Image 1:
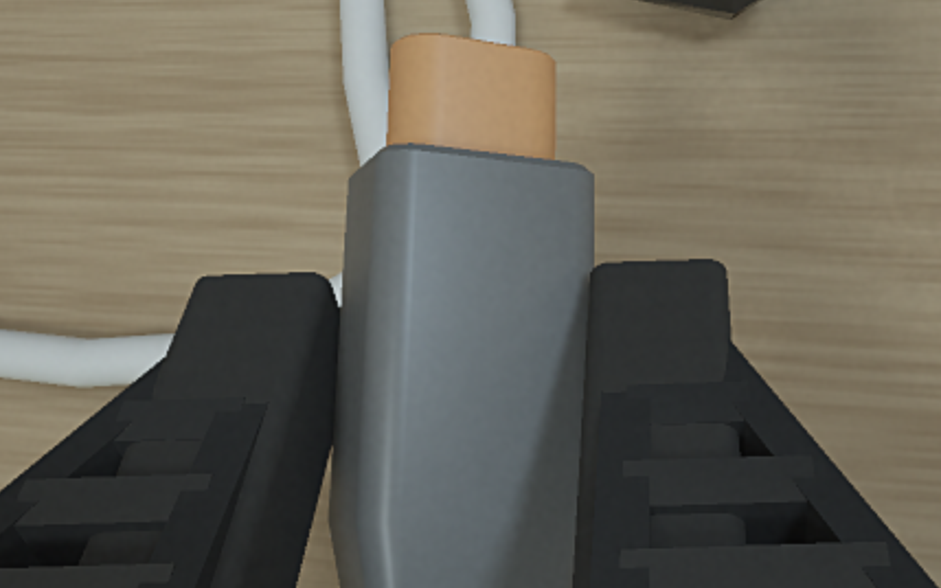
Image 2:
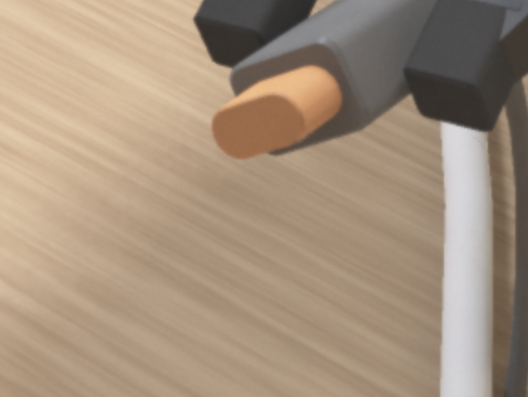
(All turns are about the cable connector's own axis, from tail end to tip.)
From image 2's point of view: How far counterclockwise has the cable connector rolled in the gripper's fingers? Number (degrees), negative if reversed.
30
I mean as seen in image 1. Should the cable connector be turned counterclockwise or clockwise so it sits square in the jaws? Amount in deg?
30 degrees counterclockwise
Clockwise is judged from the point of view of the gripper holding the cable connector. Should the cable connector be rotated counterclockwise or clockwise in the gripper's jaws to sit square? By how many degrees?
30 degrees counterclockwise
